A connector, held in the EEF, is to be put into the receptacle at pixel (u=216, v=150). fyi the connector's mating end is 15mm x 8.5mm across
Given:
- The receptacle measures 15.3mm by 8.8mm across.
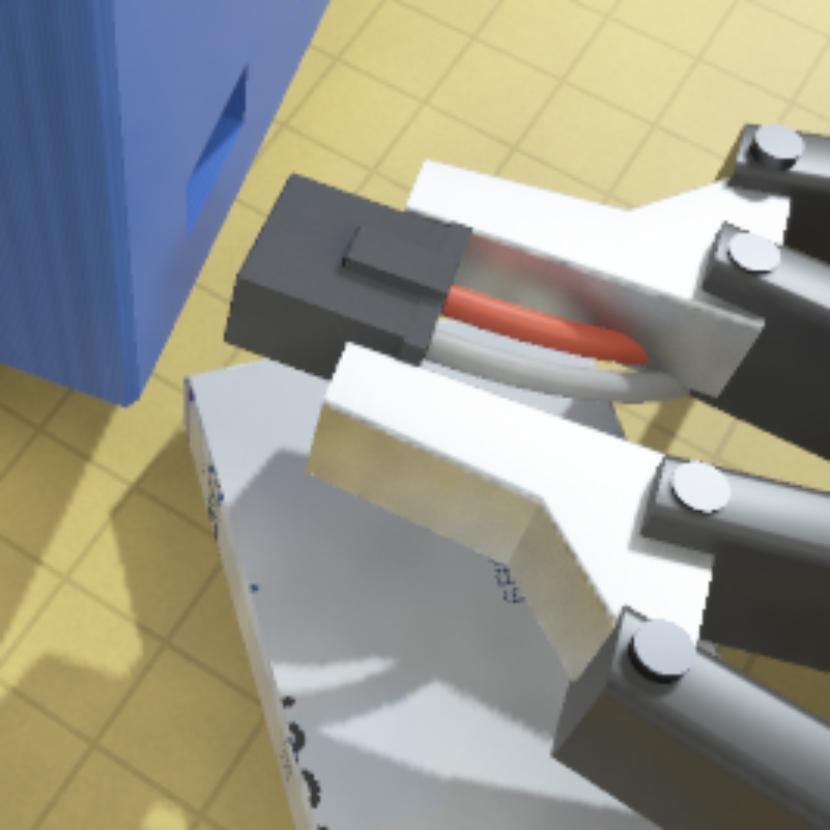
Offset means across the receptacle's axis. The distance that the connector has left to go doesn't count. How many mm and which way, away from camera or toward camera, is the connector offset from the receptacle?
6.5 mm toward the camera.

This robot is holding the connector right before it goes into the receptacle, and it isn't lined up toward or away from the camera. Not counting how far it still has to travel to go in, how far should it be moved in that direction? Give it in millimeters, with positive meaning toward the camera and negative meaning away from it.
-6.5 mm

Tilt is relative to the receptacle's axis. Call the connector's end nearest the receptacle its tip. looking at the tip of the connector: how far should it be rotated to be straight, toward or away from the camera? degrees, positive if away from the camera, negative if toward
+2°

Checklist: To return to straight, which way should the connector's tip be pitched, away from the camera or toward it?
The tip should be pitched 2° away from the camera.

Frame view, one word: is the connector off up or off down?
down
